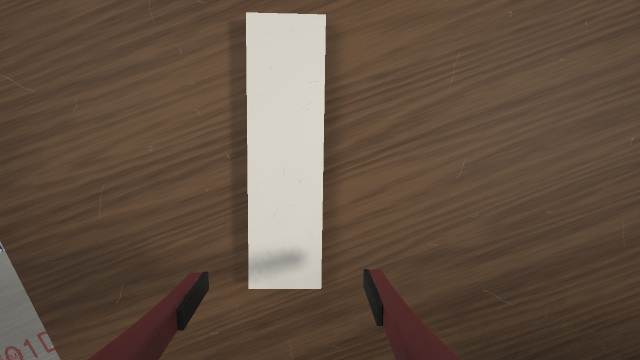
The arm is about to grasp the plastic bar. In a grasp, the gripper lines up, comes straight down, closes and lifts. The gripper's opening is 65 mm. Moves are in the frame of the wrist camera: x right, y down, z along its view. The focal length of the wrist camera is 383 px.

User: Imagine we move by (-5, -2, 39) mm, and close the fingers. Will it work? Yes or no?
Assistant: No

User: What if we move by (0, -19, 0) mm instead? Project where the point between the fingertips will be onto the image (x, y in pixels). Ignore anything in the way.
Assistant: (286, 234)

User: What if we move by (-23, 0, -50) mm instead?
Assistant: (191, 323)

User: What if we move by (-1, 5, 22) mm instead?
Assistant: (288, 276)

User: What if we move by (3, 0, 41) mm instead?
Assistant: (298, 258)

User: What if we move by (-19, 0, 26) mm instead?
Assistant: (253, 265)

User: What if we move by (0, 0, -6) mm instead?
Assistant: (285, 282)

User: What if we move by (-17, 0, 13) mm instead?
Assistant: (251, 271)
